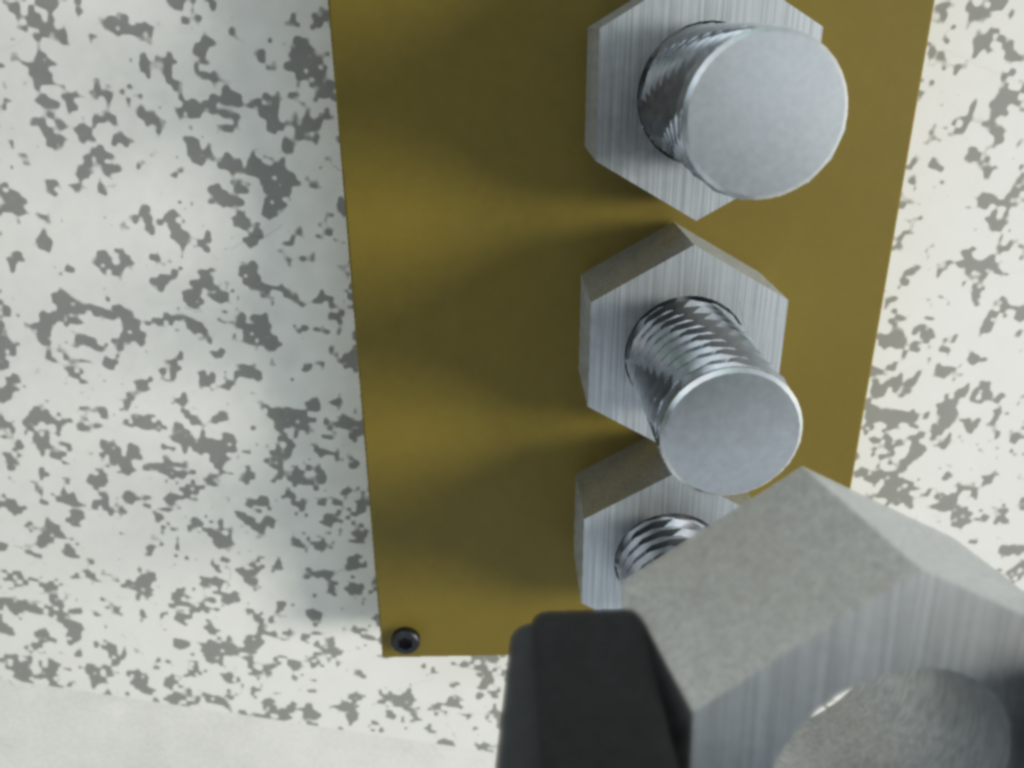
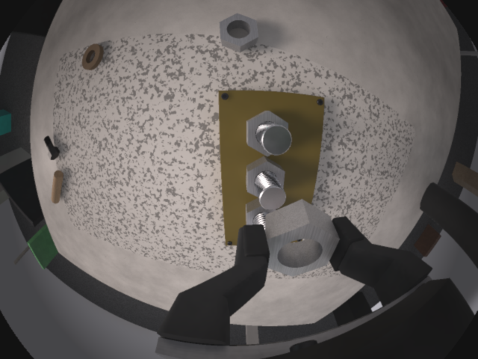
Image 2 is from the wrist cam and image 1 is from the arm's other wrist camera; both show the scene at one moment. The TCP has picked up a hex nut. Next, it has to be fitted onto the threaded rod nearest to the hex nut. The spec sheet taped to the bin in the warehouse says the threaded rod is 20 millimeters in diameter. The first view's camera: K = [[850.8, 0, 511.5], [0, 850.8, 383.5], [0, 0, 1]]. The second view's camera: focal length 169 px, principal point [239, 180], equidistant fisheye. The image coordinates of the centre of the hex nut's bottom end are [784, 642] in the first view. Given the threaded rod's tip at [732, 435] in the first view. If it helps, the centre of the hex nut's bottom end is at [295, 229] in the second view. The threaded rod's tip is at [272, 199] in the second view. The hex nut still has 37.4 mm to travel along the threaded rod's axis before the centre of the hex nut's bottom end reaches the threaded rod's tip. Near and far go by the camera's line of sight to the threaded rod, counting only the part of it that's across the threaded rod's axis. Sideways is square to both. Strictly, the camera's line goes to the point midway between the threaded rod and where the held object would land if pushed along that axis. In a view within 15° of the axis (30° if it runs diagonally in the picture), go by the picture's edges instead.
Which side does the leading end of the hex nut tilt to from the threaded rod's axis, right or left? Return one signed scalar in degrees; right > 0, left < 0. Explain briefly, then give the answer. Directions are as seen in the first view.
Leading end at [784, 642]
10 mm back along its center line: [840, 715]
If it were straight, that would be at [821, 722]
The difference has a component of 19.7 px right
At about 12.15 px/mm, that's 19.7 / 12.15 = 1.6 mm
Its rear end leans asin(1.6 / 10) = 9° that way, so its leading end points left
So: -9
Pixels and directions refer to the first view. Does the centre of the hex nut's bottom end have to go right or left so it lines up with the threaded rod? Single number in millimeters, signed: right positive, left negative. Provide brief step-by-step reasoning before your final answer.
Leading end at [784, 642], threaded rod at [732, 435]
Gap along the axis ≈ 37.4 mm
Pushed straight on, it lands at [697, 455]
Its miss has a component of 40.5 px left
Scale that way ≈ 7.57 px/mm
Offset = 40.5 / 7.57 = 5.4 mm
So: 5.4
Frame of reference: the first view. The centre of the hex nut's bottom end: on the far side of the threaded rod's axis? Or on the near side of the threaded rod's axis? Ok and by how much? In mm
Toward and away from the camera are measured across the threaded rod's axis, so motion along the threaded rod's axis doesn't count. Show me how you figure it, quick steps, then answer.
The first view: leading end at [784, 642], threaded rod at [732, 435]
The second view: leading end at [295, 229], threaded rod at [272, 199]
Let g be the gap along the axis, d the offset away from the first view's camera, and s the offset to the right in the first view
s ≈ -5.3 mm
In the first view it looks 19.3 mm out along the axis: 0.51 g + 0.86 d + 0.04 s = 19.3
In the second view it looks 18.9 mm out along the axis: 0.53 g - 0.85 d + 0.07 s = 18.9
Solving: g = 37.3 mm, d = 0.6 mm
So: 0.6 mm to the far side
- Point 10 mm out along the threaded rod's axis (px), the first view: [753, 471]
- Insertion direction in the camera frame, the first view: [-0.02, -0.39, 0.92]
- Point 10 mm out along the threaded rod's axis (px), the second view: [275, 206]
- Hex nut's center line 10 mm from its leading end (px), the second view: [298, 243]
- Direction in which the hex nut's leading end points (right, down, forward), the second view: [0.13, -0.44, 0.89]
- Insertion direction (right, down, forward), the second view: [-0.02, -0.39, 0.92]
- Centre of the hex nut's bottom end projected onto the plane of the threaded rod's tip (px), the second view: [279, 195]
